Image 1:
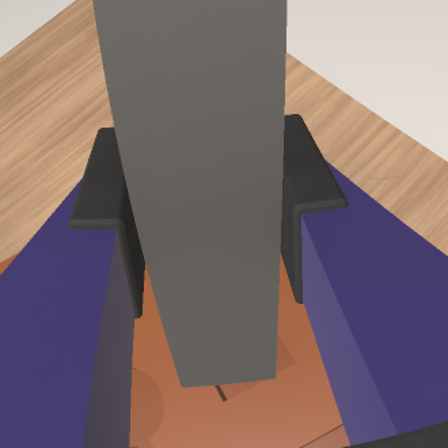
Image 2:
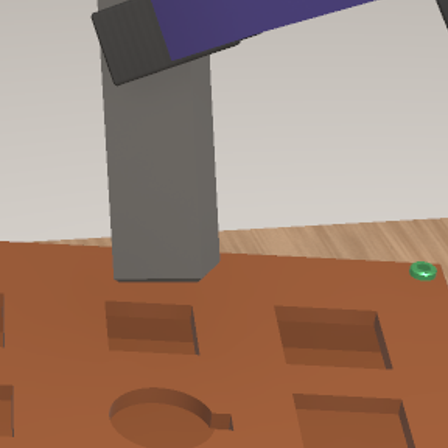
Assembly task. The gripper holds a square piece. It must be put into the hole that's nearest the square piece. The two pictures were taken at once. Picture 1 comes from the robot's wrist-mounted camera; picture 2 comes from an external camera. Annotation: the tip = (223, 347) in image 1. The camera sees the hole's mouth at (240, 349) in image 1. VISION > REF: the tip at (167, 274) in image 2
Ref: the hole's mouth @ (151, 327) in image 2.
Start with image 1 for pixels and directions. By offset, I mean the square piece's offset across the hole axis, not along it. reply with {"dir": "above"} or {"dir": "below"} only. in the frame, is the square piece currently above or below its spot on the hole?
{"dir": "below"}

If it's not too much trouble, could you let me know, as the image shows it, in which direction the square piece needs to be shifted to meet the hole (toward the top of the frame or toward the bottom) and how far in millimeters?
Toward the top of the frame, 2.0 mm

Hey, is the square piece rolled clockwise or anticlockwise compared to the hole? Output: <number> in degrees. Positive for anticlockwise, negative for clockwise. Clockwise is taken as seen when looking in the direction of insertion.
-18

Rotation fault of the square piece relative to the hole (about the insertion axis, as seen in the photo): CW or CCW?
CW

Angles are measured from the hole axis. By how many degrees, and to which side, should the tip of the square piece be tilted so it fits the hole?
15° to the right

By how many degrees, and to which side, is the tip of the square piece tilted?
15° to the left

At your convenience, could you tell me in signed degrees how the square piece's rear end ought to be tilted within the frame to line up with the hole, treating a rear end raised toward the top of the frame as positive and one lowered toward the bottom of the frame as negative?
-17°

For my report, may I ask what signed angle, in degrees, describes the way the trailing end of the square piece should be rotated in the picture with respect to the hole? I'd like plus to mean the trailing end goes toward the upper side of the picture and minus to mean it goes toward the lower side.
-17°
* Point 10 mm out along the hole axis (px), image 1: (226, 343)
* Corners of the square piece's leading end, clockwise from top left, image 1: (181, 318), (257, 311), (270, 376), (186, 385)
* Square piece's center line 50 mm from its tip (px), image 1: (207, 211)
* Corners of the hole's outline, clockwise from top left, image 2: (104, 300), (192, 305), (199, 355), (108, 350)
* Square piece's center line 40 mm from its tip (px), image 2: (158, 99)
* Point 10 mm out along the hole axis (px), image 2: (155, 291)
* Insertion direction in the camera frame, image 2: [-0.04, 0.85, 0.53]
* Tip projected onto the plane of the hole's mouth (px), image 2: (161, 328)
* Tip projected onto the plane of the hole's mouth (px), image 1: (244, 357)
